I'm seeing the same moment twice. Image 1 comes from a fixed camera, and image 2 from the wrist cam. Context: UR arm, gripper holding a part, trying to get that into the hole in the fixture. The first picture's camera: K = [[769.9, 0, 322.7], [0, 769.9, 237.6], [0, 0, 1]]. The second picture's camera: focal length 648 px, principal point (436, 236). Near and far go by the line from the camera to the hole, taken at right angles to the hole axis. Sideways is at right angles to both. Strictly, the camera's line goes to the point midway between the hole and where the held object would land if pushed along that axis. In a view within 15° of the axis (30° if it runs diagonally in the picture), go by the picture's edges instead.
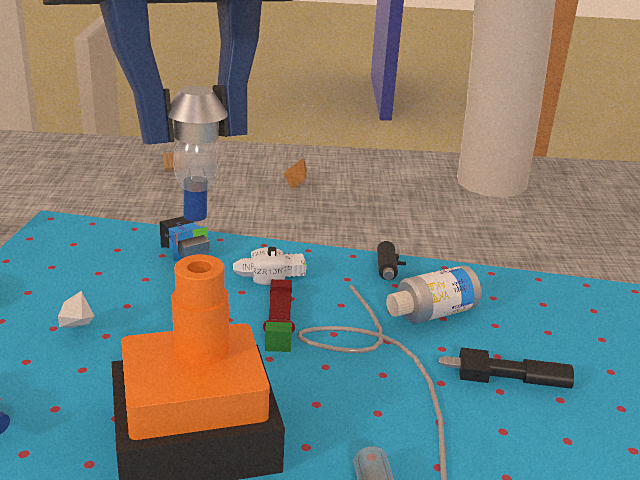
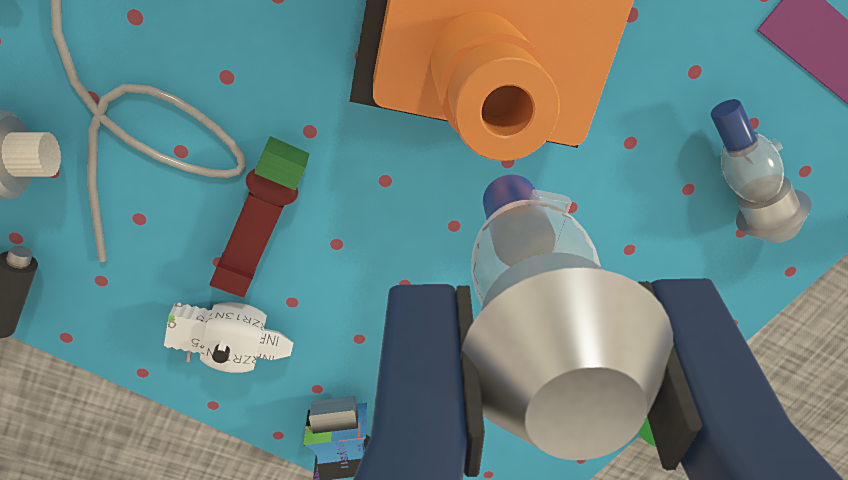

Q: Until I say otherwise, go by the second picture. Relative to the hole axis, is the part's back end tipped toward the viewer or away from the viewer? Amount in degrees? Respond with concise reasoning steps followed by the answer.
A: Tip at (509, 198)
50 mm back along its center line: (561, 345)
If it were straight, that would be at (572, 347)
The difference has a component of 6.1 px toward the viewer
At about 5.63 px/mm, that's 6.1 / 5.63 = 1.1 mm
Its back end leans asin(1.1 / 50) = 1° that way, so its tip points away from the viewer
So: 1 deg toward
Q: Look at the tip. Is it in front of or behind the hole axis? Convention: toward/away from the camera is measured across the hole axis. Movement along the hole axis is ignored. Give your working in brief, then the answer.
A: The second picture: tip at (509, 198), hole at (507, 111)
The first picture: tip at (195, 216), hole at (199, 266)
Let g be the gap along the axis, d the offset away from the second picture's camera, and s the offset to the right in the second picture
s ≈ -8.0 mm
In the second picture it looks 15.5 mm out along the axis: 0.34 g + 0.94 d + 0.07 s = 15.5
In the first picture it looks 24.6 mm out along the axis: 0.86 g + 0.35 d - 0.37 s = 24.6
Solving: g = 21.4 mm, d = 9.4 mm
So: Behind
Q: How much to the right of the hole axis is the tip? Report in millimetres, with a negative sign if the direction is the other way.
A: -8.0
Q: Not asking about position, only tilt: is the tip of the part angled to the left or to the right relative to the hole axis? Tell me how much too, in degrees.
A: 1 deg right
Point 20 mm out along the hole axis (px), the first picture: (198, 230)
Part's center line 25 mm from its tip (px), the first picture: (195, 169)
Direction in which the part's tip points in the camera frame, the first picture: [-0.09, 0.88, 0.47]
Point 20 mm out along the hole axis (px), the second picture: (524, 141)
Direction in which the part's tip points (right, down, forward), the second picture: [-0.05, -0.46, 0.89]
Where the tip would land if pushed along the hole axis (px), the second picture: (493, 161)
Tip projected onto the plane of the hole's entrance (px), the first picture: (196, 254)
